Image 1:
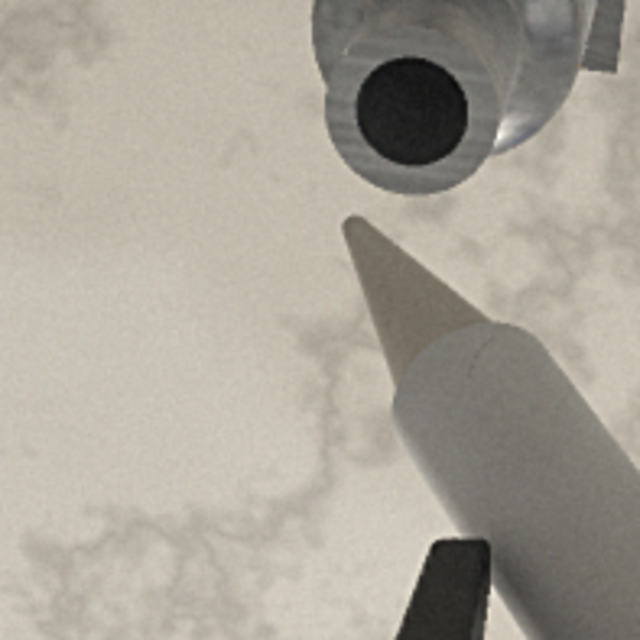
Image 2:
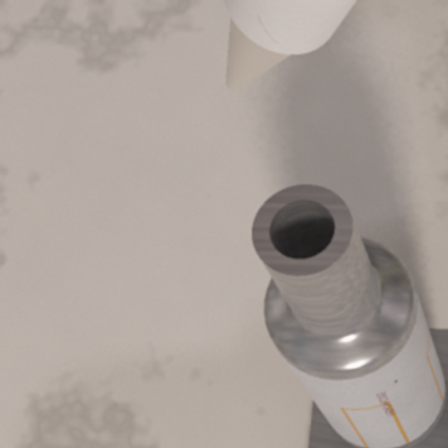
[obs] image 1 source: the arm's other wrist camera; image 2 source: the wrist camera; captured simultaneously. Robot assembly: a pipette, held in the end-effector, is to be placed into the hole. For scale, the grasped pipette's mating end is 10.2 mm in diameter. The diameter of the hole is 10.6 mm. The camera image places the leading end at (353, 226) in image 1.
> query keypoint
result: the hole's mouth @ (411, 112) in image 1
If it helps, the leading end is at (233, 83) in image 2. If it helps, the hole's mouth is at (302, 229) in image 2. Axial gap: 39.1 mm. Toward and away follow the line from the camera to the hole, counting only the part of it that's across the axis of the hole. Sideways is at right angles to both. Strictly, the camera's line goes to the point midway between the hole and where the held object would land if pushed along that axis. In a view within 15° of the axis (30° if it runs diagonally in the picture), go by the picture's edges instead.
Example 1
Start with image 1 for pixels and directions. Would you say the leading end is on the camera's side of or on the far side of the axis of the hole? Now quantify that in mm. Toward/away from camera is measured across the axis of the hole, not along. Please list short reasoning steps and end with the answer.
Image 1: leading end at (353, 226), hole at (411, 112)
Image 2: leading end at (233, 83), hole at (302, 229)
Let g be the gap along the axis, d the offset away from image 1's camera, and s the offset to the right in image 1
s ≈ -0.6 mm
In image 1 it looks 10.2 mm out along the axis: 0.29 g + 0.96 d = 10.2
In image 2 it looks 20.3 mm out along the axis: 0.49 g - 0.59 d - 0.64 s = 20.3
Solving: g = 39.2 mm, d = -1.2 mm
Final answer: camera's side, 1.2 mm
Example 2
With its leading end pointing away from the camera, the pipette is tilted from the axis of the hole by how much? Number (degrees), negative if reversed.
0
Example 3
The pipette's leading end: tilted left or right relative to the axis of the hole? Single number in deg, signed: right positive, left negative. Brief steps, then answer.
Leading end at (353, 226)
50 mm back along its center line: (605, 585)
If it were straight, that would be at (242, 472)
The difference has a component of 384.8 px right
At about 15.55 px/mm, that's 384.8 / 15.55 = 24.7 mm
Its tail end leans asin(24.7 / 50) = 30° that way, so its leading end points left
Final answer: -30
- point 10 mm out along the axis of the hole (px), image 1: (398, 141)
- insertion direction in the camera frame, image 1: [0.03, -0.38, 0.93]
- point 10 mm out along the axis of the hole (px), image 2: (287, 200)
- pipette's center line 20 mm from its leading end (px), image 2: (269, 20)
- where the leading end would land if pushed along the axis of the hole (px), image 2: (302, 221)
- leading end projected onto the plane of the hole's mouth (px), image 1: (412, 97)
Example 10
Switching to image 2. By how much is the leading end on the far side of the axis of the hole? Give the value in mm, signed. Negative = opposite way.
1.3
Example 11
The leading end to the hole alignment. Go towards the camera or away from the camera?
towards
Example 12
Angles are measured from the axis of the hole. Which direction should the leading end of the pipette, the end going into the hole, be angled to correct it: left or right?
right
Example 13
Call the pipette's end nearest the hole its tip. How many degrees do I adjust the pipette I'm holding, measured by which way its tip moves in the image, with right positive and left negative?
19°
